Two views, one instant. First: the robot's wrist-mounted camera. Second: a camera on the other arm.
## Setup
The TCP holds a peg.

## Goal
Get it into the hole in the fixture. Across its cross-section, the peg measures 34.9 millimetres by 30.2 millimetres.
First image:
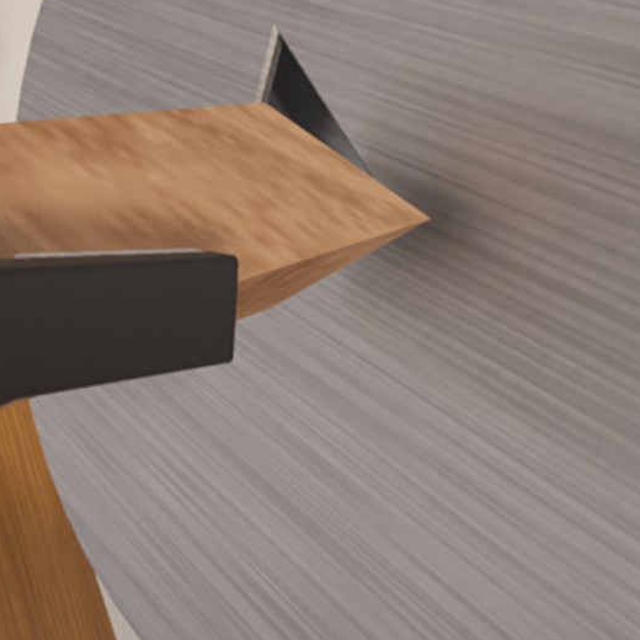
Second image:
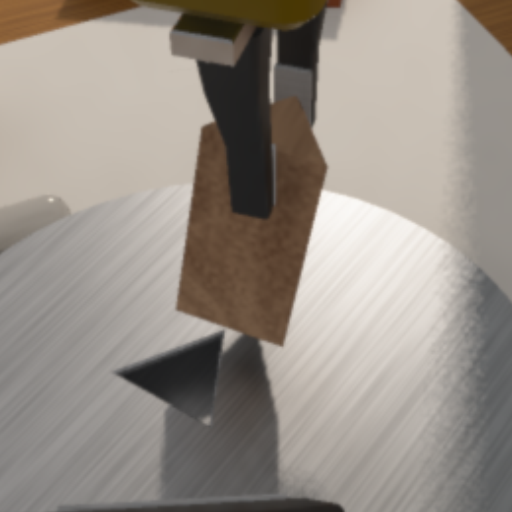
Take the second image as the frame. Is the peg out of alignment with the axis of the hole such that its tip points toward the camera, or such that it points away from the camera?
Toward
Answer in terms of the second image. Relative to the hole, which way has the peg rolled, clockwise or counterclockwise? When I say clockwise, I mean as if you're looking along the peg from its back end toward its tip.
Counterclockwise
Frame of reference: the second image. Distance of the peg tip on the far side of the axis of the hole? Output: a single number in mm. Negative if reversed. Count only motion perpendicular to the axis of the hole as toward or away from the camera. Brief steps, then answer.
The second image: tip at [239, 312], hole at [182, 375]
The first image: tip at [321, 209], hole at [286, 138]
Let g be the gap along the axis, d the offset away from the second image's camera, and s the offset to the right in the second image
s ≈ 19.5 mm
In the second image it looks 17.0 mm out along the axis: 0.64 g + 0.77 d - 0.04 s = 17.0
In the first image it looks -6.8 mm out along the axis: 0.72 g - 0.61 d - 0.32 s = -6.8
Solving: g = 11.0 mm, d = 13.9 mm
Final answer: 13.9
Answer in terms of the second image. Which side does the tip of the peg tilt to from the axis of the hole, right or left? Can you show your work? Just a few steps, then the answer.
Tip at [239, 312]
50 mm back along its center line: [266, 174]
If it were straight, that would be at [230, 186]
The difference has a component of 37.7 px right
At about 3.65 px/mm, that's 37.7 / 3.65 = 10.3 mm
Its back end leans asin(10.3 / 50) = 12° that way, so its tip points left
Final answer: Left
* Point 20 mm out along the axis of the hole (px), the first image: [203, 130]
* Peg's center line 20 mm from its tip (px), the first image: [245, 228]
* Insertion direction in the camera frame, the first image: [0.73, 0.02, 0.68]
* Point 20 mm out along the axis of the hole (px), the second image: [176, 332]
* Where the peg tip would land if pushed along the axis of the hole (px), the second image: [240, 335]
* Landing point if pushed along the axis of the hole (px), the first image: [366, 210]
